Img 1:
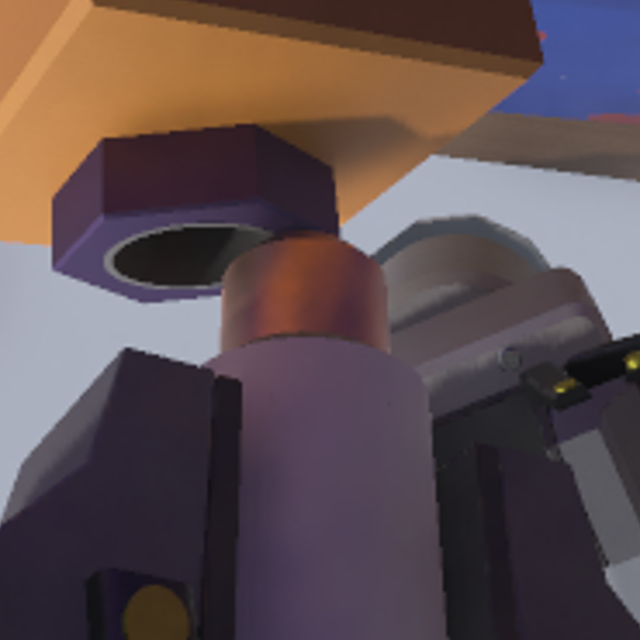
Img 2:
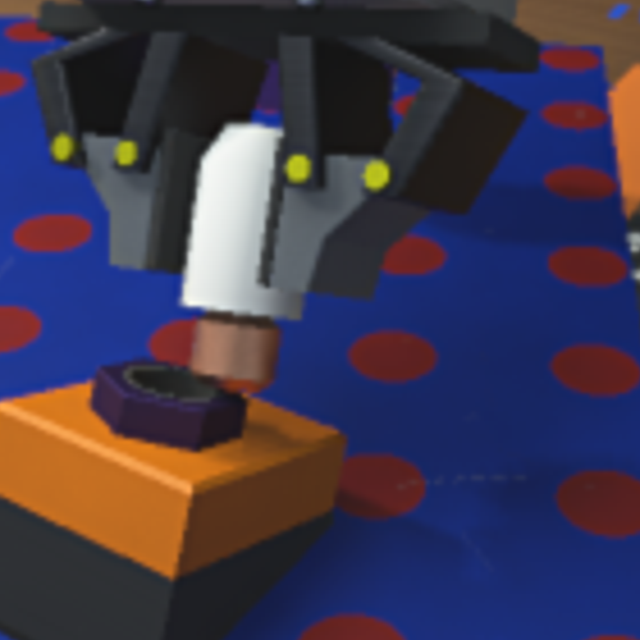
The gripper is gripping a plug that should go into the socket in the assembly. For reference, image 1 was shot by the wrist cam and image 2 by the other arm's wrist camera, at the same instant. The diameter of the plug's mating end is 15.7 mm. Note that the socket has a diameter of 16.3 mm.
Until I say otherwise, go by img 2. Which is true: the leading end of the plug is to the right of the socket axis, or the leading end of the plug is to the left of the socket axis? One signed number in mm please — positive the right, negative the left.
10
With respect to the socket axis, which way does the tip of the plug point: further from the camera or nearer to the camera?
Nearer
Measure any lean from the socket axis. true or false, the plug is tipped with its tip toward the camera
true
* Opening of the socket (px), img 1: (196, 257)
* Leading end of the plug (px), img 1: (304, 263)
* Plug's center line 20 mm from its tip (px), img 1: (305, 468)
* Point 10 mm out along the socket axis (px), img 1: (200, 362)
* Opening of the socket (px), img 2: (173, 382)
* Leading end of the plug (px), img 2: (230, 387)
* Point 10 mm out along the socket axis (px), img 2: (183, 330)
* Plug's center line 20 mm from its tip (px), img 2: (245, 279)
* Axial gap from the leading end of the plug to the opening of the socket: 1 mm
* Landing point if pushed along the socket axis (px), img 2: (229, 395)
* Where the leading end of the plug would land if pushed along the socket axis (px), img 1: (303, 248)
